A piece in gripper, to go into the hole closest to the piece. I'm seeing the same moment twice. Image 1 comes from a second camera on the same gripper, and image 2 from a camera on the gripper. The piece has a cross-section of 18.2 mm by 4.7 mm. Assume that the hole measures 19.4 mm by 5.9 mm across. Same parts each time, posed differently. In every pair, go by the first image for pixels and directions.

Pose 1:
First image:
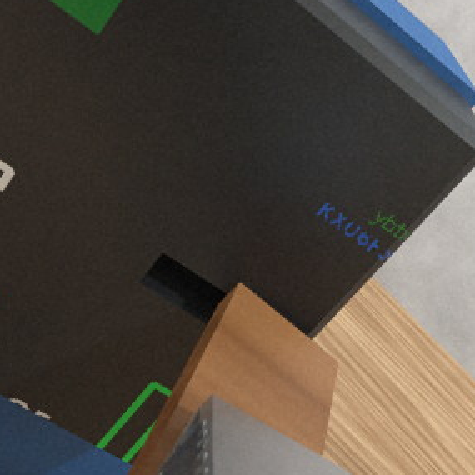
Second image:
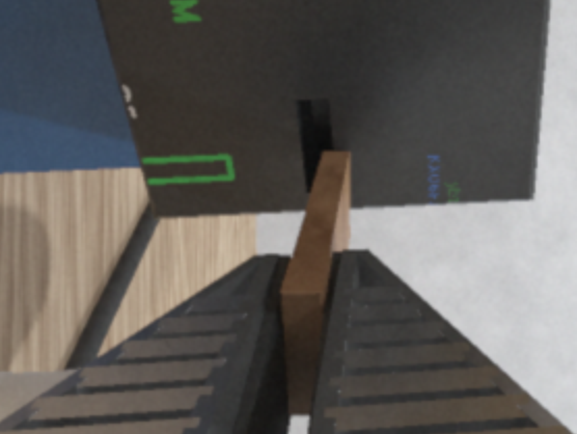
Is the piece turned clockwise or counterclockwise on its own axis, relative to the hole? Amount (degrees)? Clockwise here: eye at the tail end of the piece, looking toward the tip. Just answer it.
3° clockwise
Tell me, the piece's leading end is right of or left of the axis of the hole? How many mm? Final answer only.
10.1 mm right
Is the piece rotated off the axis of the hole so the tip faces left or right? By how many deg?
6° right
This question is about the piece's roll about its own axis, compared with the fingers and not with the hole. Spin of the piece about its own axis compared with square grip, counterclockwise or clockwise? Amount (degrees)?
3° clockwise
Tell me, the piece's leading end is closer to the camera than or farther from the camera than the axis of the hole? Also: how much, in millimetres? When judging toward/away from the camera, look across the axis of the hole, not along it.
1.3 mm farther
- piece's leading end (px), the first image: (279, 332)

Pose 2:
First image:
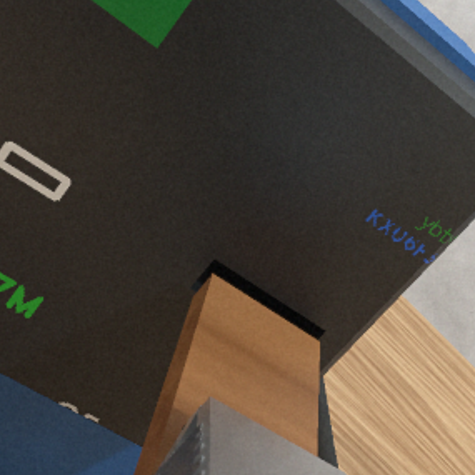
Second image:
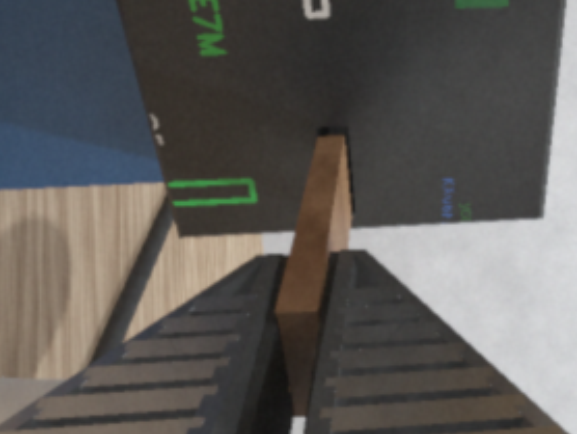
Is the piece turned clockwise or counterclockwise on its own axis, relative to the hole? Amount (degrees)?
0°
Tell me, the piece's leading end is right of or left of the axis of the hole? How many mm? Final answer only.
0.0 mm
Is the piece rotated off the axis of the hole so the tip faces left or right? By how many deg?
0°
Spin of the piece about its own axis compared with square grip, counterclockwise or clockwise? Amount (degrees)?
0°
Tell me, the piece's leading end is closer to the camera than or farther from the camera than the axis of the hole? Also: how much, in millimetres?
0.0 mm
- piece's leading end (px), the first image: (258, 319)

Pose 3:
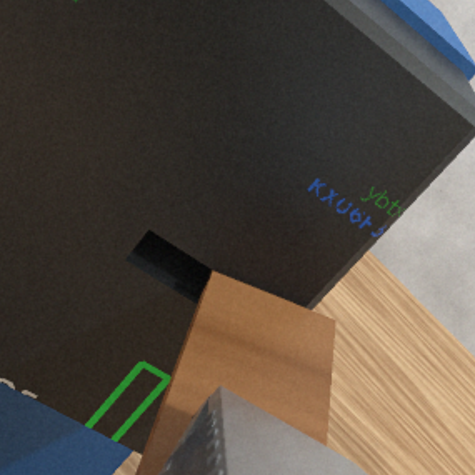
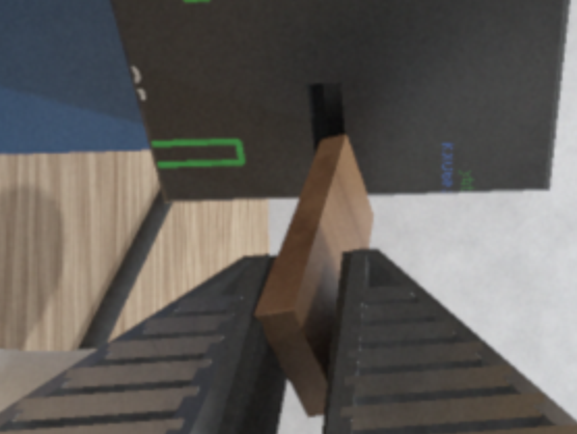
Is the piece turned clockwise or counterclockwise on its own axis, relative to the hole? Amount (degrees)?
13° counterclockwise
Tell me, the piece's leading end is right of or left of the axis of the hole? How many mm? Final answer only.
9.9 mm right
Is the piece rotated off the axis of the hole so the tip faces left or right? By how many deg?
1° right
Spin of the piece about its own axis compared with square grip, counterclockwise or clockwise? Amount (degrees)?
13° counterclockwise
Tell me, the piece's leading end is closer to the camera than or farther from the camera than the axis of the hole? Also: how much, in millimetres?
1.0 mm farther
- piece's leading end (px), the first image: (269, 307)
